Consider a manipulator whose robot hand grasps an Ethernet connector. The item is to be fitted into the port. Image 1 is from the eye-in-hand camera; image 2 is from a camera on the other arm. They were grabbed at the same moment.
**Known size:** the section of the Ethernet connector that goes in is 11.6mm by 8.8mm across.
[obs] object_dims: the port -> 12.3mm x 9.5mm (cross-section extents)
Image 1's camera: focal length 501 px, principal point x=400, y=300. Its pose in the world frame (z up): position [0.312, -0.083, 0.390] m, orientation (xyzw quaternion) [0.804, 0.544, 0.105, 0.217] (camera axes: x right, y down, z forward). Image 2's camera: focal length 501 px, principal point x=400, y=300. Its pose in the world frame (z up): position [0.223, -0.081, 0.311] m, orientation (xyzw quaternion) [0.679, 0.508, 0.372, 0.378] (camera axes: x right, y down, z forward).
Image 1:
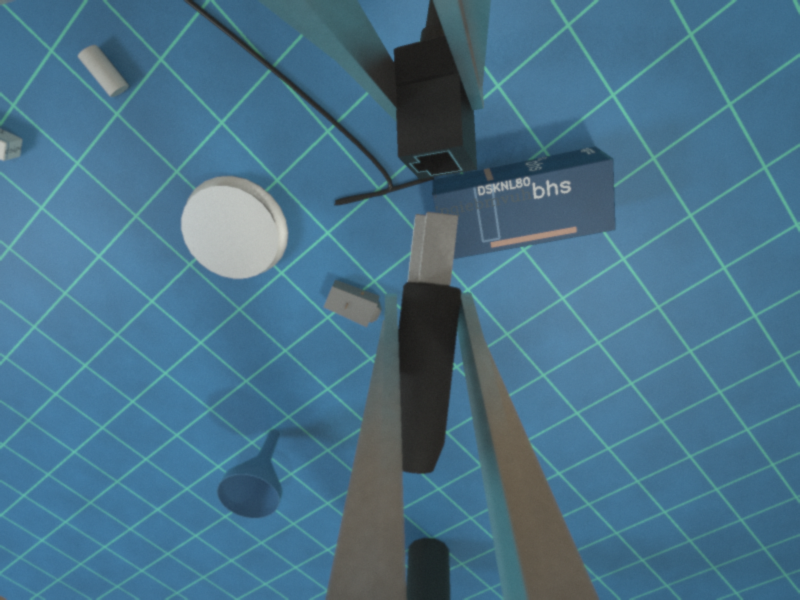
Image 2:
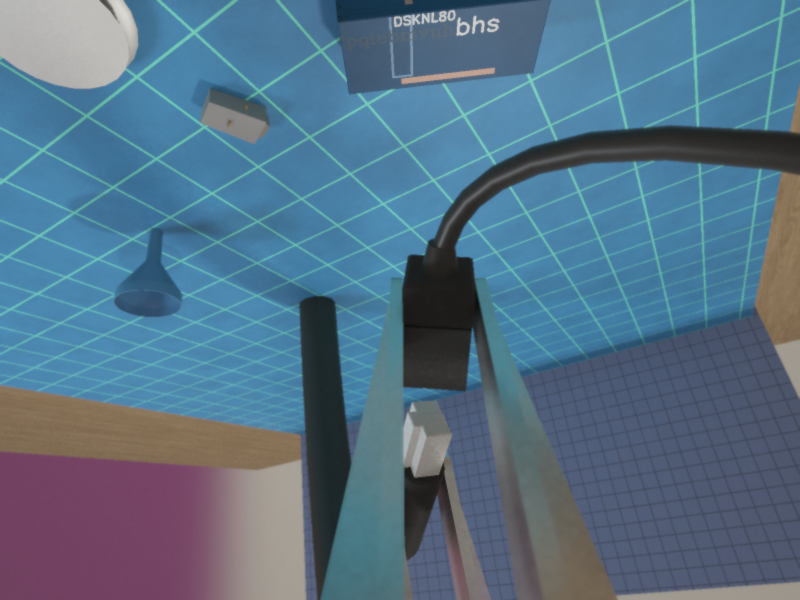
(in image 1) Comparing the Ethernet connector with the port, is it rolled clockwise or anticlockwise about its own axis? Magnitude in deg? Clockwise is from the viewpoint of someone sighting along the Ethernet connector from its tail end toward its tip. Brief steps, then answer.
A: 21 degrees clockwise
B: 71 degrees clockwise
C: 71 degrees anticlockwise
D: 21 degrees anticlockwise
Across its tip, its midline runs from x=420, y=216 to x=459, y=221
Matched to the port, that would run from x=421, y=218 to x=459, y=219
So it's rolled about 21° clockwise
=> A

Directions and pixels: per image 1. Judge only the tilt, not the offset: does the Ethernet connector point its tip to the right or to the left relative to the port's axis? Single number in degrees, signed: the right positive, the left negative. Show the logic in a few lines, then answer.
Tip at x=440, y=218
50 mm back along its center line: x=414, y=445
If it were straight, that would be at x=451, y=450
The difference has a component of 37.1 px to the left
At about 4.68 px/mm, that's 37.1 / 4.68 = 7.9 mm
Its tail end leans asin(7.9 / 50) = 9° that way, so its tip points to the right
=> 9

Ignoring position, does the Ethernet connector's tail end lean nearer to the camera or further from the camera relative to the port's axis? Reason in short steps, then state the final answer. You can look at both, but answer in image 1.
If it were straight, the Ethernet connector would be seen about 75° from end-on
It's seen about 78° from end-on
Its tail end leans 78 - 75 = 3° further from the camera, so its tip points nearer to the camera
=> further

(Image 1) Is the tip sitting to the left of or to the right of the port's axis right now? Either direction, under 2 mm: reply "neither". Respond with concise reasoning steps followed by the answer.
Tip at x=440, y=218, port at x=439, y=163
Gap along the axis ≈ 13.4 mm
Pushed straight in, it lands at x=437, y=160
Its miss has a component of 1.8 px to the left
Scale that way ≈ 4.44 px/mm
Offset = 1.8 / 4.44 = 0.4 mm
=> neither

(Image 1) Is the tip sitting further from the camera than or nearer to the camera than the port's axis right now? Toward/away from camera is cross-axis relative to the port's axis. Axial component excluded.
nearer

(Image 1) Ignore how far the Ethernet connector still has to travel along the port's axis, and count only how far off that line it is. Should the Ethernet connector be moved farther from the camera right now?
Yes
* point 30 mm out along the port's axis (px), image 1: x=445, y=294
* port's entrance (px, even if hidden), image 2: x=434, y=368
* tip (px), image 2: x=431, y=417
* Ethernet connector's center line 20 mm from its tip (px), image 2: x=415, y=471
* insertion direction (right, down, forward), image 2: [0.01, -0.87, -0.50]
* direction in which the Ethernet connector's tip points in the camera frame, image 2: [0.18, -0.84, -0.51]
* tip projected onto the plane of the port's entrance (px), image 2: x=434, y=373

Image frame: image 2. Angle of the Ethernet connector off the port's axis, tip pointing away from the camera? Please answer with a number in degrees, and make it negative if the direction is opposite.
-1

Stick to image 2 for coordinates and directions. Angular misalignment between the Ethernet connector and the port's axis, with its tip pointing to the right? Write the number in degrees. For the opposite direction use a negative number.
10

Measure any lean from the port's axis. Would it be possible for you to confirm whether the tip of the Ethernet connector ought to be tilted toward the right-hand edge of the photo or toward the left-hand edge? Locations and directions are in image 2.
It ought to be tilted toward the left-hand edge.
